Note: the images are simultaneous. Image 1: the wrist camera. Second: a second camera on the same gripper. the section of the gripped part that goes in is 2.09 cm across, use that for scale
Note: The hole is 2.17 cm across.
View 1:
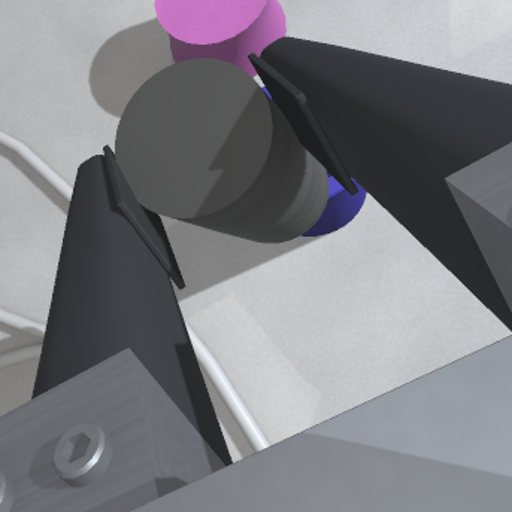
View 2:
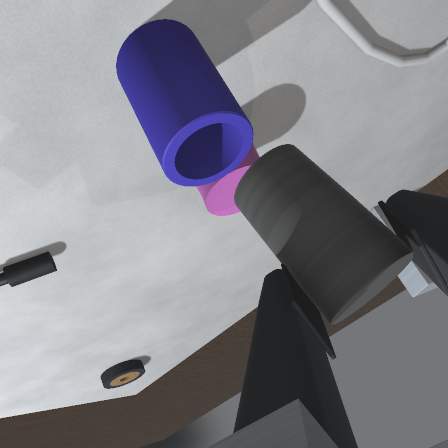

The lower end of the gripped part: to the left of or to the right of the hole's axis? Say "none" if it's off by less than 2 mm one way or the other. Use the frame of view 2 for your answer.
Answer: Right

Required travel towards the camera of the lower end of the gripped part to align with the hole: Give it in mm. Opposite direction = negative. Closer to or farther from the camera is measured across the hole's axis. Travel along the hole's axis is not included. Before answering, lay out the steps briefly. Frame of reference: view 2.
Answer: View 2: leading end at [266, 178], hole at [209, 152]
View 1: leading end at [270, 189], hole at [295, 138]
Let g be the gap along the axis, d the offset away from view 2's camera, and s the offset to the right in view 2
s ≈ 9.5 mm
In view 2 it looks 11.6 mm out along the axis: 0.79 g + 0.61 d - 0.03 s = 11.6
In view 1 it looks -7.7 mm out along the axis: 0.31 g + 0.93 d - 0.21 s = -7.7
Solving: g = 26.6 mm, d = -15.0 mm
Answer: -15.0

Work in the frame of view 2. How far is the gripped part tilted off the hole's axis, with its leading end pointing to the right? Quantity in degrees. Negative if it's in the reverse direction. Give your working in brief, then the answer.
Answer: Leading end at [266, 178]
30 mm back along its center line: [354, 271]
If it were straight, that would be at [331, 284]
The difference has a component of 27.5 px to the right
At about 4.89 px/mm, that's 27.5 / 4.89 = 5.6 mm
Its tail end leans asin(5.6 / 30) = 11° that way, so its leading end points to the left
Answer: -11
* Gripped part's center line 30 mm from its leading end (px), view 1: [203, 146]
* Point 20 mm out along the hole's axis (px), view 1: [288, 107]
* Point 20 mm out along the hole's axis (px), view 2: [238, 205]
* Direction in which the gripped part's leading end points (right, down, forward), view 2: [-0.59, -0.73, 0.34]
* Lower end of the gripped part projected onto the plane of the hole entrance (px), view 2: [220, 102]
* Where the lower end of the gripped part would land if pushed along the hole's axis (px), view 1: [284, 218]

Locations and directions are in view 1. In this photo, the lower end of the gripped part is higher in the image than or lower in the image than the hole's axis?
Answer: Lower

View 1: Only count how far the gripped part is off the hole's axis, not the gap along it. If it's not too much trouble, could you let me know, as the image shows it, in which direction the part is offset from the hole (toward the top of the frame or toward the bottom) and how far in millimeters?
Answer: Toward the bottom of the frame, 17.1 mm
